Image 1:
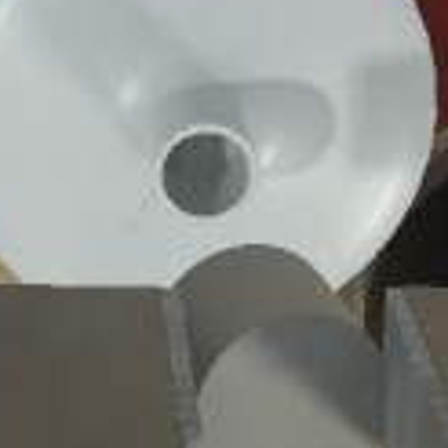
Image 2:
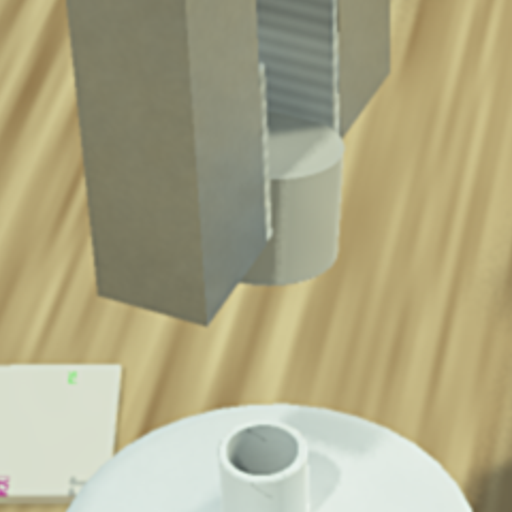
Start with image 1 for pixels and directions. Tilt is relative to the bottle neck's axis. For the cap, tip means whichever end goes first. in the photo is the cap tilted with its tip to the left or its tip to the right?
left
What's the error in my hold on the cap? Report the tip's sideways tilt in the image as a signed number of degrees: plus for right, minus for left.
-11°
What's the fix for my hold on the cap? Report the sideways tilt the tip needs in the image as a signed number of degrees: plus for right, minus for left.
11°
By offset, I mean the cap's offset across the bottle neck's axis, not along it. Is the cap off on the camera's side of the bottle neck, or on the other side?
the other side
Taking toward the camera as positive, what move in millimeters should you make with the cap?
1.1 mm
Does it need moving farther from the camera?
No.
